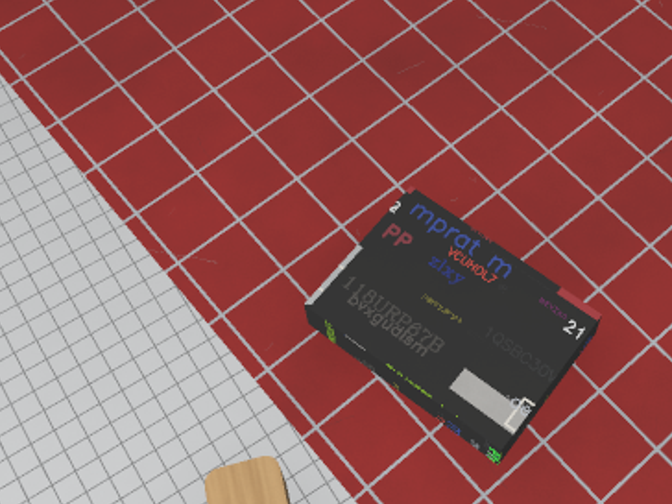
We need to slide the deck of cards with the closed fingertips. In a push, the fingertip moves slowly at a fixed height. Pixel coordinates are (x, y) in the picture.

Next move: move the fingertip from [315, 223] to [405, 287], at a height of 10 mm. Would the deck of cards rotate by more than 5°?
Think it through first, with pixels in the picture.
In the picture, it goes mostly right.
The center of mass is at [452, 319].
The push's line passes through the center of mass.
Pushing right, through the center of mass, slides it with almost no turn.
Answer: No
